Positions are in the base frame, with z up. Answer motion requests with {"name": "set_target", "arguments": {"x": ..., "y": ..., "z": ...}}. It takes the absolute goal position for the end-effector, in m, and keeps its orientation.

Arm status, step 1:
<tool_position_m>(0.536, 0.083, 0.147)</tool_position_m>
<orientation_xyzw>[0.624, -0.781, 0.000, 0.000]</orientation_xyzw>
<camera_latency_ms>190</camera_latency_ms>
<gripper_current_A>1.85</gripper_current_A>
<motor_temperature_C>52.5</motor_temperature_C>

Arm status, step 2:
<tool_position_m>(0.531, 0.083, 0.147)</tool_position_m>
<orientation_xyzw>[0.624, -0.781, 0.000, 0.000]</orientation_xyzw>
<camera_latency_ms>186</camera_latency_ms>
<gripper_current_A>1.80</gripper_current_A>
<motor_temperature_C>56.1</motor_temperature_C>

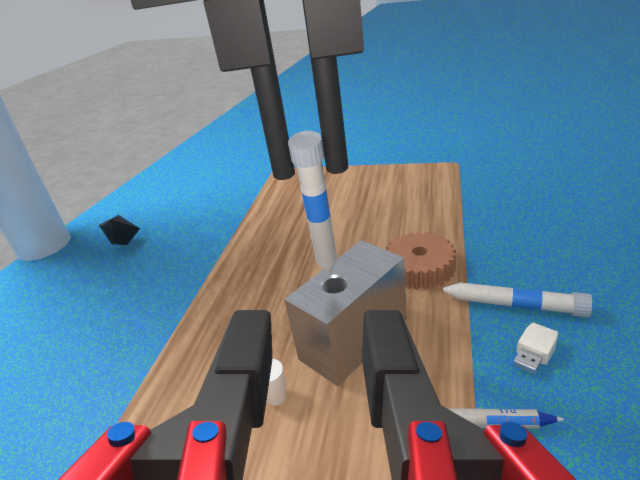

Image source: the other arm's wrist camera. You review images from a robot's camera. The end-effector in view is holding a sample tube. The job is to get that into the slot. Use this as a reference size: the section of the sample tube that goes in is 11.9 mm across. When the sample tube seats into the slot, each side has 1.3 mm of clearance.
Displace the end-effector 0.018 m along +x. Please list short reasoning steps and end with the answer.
Now at (0.531, 0.083, 0.147)
Move by (0.018, 0.000, 0.000)
x: 0.531 + 0.018 = 0.549
y: 0.083 + 0.000 = 0.083
z: 0.147 + 0.000 = 0.147
Final answer: {"name": "set_target", "arguments": {"x": 0.549, "y": 0.083, "z": 0.147}}
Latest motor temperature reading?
56.1 C
